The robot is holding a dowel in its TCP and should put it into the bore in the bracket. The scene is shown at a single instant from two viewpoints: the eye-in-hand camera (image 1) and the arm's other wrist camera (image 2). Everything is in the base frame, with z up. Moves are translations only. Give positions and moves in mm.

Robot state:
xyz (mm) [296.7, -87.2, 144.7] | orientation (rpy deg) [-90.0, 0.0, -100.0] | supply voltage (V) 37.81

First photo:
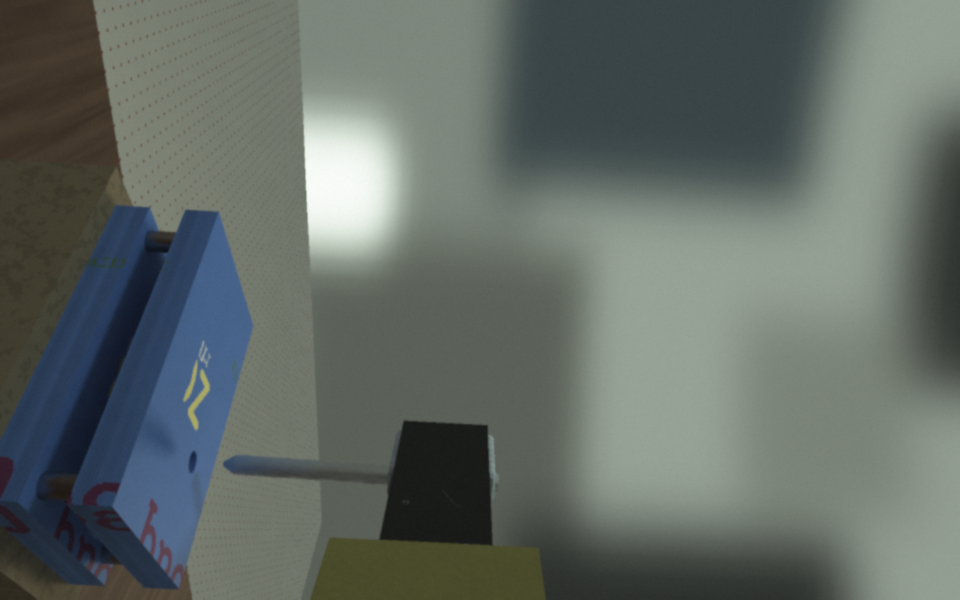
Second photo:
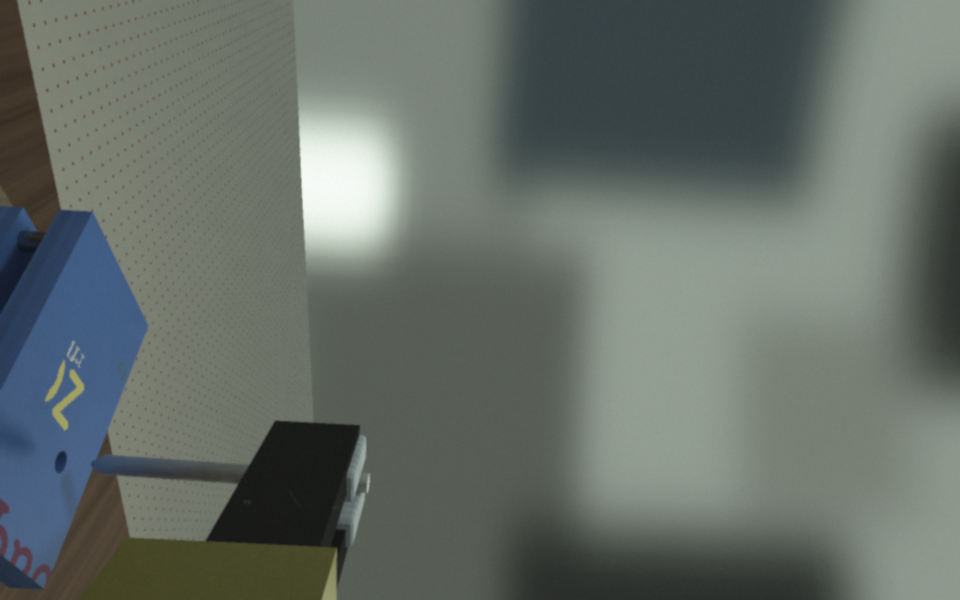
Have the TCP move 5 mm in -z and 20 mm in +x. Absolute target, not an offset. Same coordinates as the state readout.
[316.7, -87.2, 139.7]
